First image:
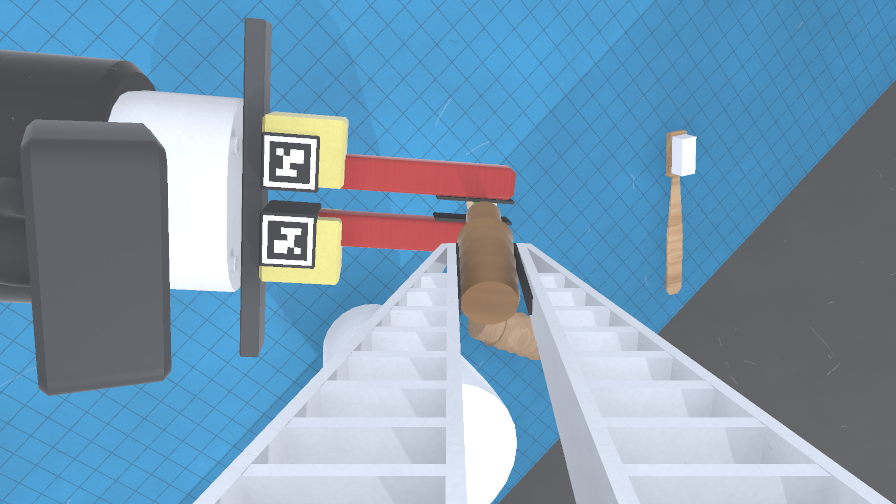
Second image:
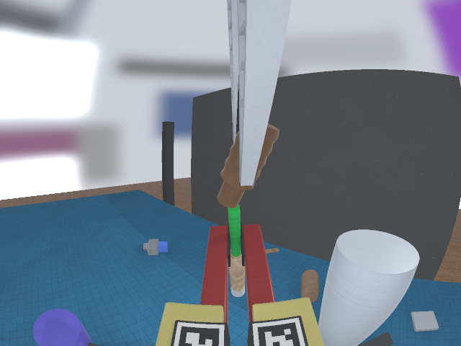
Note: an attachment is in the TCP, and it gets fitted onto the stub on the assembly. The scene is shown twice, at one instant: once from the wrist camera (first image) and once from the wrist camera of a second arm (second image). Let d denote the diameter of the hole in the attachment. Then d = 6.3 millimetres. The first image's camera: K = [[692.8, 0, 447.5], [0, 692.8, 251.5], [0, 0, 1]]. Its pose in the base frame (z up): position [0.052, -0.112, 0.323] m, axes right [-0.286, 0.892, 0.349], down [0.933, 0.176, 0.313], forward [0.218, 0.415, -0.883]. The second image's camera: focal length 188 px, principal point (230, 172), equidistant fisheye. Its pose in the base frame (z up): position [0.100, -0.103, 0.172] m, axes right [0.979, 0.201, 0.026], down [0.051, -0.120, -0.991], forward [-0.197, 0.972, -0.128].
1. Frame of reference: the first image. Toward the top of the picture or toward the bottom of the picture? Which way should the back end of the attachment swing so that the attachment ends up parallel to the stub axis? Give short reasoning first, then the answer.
Leading end at (483, 215)
30 mm back along its center line: (488, 282)
If it were straight, that would be at (488, 236)
The difference has a component of 48.3 px toward the bottom of the picture
At about 3.93 px/mm, that's 48.3 / 3.93 = 12.3 mm
Its back end leans asin(12.3 / 30) = 24° that way, so its leading end points toward the top of the picture
So: up

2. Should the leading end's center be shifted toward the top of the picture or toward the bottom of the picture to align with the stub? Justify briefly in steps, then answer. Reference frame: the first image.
Leading end at (483, 215), stub at (487, 222)
Gap along the axis ≈ 4.8 mm
Pushed straight on, it lands at (482, 212)
Its miss has a component of 9.7 px toward the top of the picture
Scale that way ≈ 3.37 px/mm
Offset = 9.7 / 3.37 = 2.9 mm
So: down

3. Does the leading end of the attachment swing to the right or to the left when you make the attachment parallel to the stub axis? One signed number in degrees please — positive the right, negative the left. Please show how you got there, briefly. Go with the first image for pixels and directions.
Leading end at (483, 215)
30 mm back along its center line: (488, 282)
If it were straight, that would be at (488, 236)
The difference has a component of 0.6 px to the right
At about 4.05 px/mm, that's 0.6 / 4.05 = 0.1 mm
Its back end leans asin(0.1 / 30) = 0° that way
So: 0
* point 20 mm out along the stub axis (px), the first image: (490, 236)
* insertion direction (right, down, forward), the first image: [0.01, -0.23, 0.97]
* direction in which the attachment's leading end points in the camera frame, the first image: [0.00, -0.61, 0.80]
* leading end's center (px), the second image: (227, 201)
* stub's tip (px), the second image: (233, 207)
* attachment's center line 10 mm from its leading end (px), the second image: (235, 183)
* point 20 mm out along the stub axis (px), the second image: (231, 169)
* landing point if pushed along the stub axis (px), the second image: (227, 209)

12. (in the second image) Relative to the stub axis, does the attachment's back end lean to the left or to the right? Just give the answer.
right

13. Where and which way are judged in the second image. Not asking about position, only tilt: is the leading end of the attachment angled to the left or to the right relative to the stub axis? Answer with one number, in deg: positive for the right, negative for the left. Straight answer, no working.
-24
